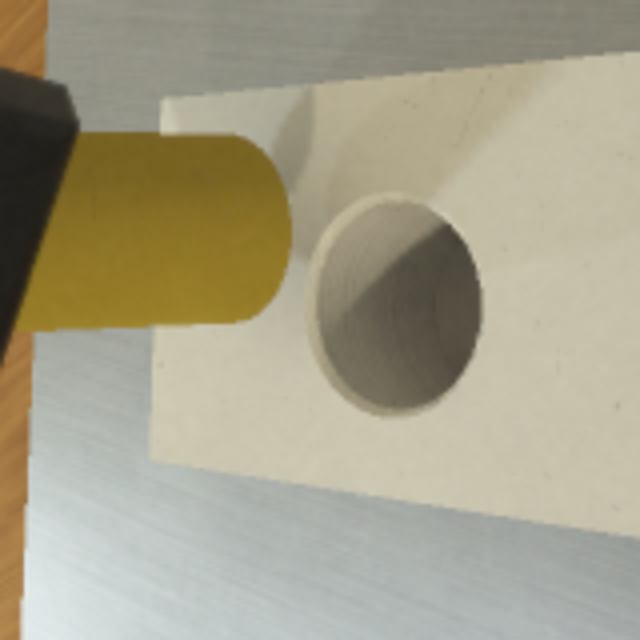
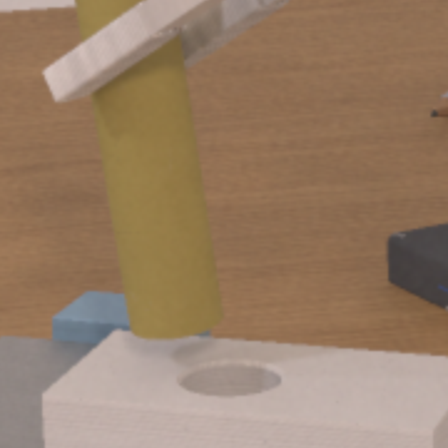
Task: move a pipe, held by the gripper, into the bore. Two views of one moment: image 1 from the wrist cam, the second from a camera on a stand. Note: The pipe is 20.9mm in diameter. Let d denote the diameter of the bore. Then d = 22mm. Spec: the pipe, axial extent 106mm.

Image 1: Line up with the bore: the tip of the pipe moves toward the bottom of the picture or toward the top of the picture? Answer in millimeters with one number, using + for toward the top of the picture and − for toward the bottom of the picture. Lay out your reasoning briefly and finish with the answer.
Tip at [227, 228], bore at [389, 304]
Gap along the axis ≈ 9.2 mm
Pushed straight in, it lands at [286, 234]
Its miss has a component of 61.4 px toward the top of the picture
Scale that way ≈ 9.11 px/mm
Offset = 61.4 / 9.11 = 6.7 mm
=> -6.7
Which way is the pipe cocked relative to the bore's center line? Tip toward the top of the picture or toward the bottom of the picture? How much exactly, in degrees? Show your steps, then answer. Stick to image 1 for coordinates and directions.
Tip at [227, 228]
20 mm back along its center line: [78, 229]
If it were straight, that would be at [89, 215]
The difference has a component of 15.3 px toward the bottom of the picture
At about 9.53 px/mm, that's 15.3 / 9.53 = 1.6 mm
Its tail end leans asin(1.6 / 20) = 5° that way, so its tip points toward the top of the picture
=> Up, 5°
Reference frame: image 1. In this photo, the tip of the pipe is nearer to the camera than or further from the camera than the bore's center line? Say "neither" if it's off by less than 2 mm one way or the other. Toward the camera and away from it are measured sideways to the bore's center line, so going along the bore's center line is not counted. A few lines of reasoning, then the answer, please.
Image 1: tip at [227, 228], bore at [389, 304]
Image 2: tip at [176, 321], bore at [230, 377]
Let g be the gap along the axis, d the offset away from image 1's camera, and s the offset downward in image 1
s ≈ -6.7 mm
In image 1 it looks 17.4 mm out along the axis: 0.64 g + 0.76 d + 0.02 s = 17.4
In image 2 it looks 12.7 mm out along the axis: 0.94 g + 0.13 d - 0.31 s = 12.7
Solving: g = 9.2 mm, d = 15.3 mm
=> Further
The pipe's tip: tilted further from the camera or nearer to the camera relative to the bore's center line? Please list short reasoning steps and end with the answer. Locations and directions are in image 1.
Tip at [227, 228]
20 mm back along its center line: [78, 229]
If it were straight, that would be at [89, 215]
The difference has a component of 11.0 px further from the camera
At about 6.16 px/mm, that's 11.0 / 6.16 = 1.8 mm
Its tail end leans asin(1.8 / 20) = 5° that way, so its tip points nearer to the camera
=> Nearer
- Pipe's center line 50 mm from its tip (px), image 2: [141, 106]
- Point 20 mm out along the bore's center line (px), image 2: [228, 290]
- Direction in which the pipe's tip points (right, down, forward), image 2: [0.15, 0.93, 0.34]
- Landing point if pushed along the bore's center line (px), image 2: [178, 361]
